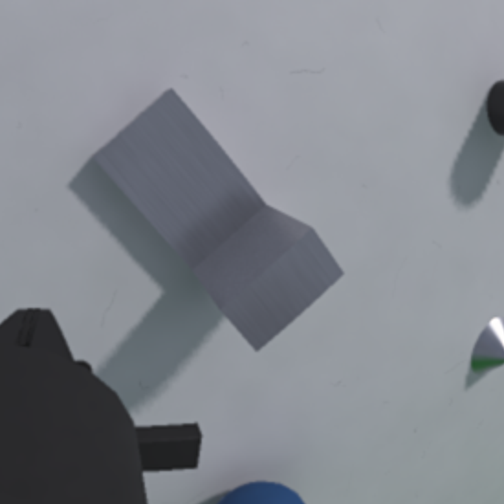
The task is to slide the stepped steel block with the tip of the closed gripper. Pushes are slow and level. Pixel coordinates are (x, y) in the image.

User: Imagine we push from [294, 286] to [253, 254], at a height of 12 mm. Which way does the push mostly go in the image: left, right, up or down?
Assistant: left

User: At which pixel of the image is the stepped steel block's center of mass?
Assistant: [233, 238]

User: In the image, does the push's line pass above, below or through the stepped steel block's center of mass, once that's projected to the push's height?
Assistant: Through it

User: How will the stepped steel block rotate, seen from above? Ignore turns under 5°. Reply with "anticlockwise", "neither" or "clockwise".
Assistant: neither
